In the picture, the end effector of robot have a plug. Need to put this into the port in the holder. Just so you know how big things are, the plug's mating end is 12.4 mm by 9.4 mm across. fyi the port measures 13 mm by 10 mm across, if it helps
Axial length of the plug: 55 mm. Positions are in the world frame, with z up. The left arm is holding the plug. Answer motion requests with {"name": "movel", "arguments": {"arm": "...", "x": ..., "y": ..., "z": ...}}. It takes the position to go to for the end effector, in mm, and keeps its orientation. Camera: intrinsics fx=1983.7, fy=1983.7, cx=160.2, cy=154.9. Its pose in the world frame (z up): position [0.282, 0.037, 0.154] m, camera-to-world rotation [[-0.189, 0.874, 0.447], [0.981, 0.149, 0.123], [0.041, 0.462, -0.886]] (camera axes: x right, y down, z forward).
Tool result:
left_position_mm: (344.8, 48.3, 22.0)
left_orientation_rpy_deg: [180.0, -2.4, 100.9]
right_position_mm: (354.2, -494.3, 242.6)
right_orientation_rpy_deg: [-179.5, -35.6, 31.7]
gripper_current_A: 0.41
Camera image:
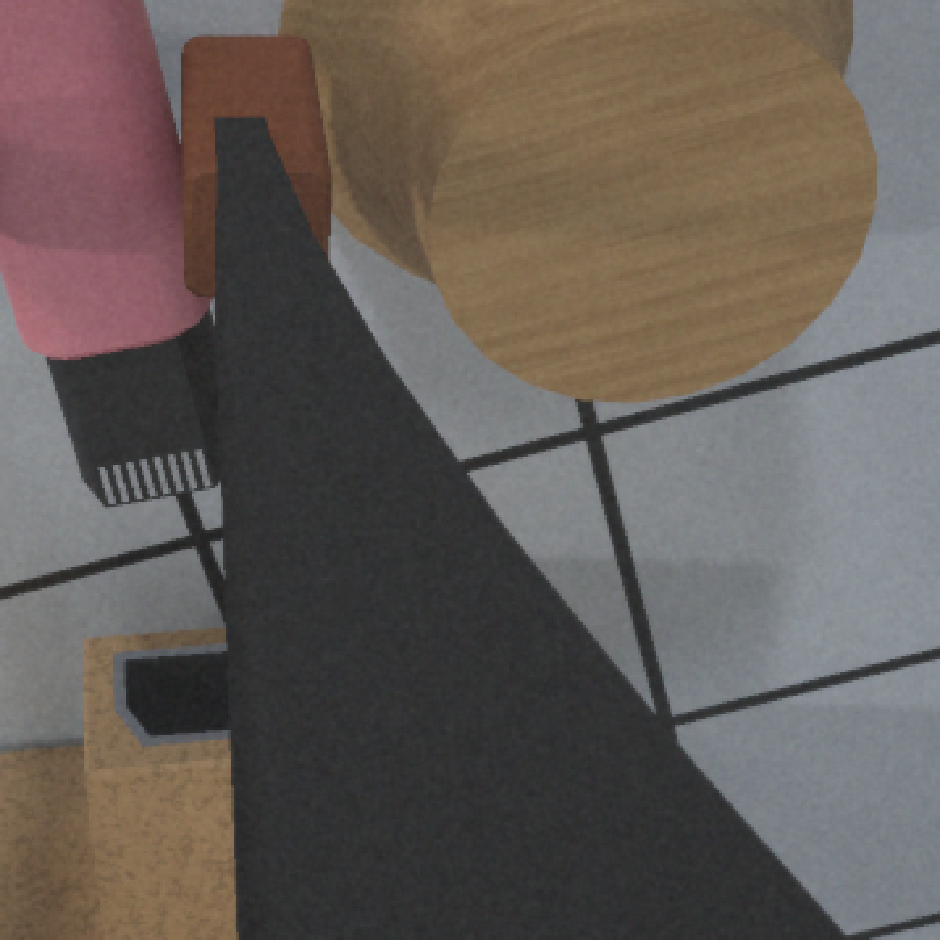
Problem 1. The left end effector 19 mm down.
{"name": "movel", "arguments": {"arm": "left", "x": 344.8, "y": 48.3, "z": 3.0}}
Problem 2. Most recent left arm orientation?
[180.0, -2.4, 100.9]
